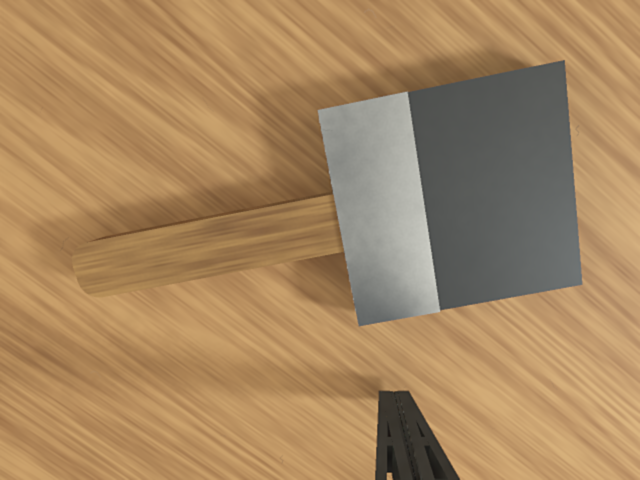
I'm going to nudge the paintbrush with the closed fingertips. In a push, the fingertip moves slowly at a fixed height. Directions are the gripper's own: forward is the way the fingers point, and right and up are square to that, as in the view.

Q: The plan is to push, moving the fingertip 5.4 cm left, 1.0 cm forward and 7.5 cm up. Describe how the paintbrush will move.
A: It slides, and turns clockwise by about 25° (seen from above).
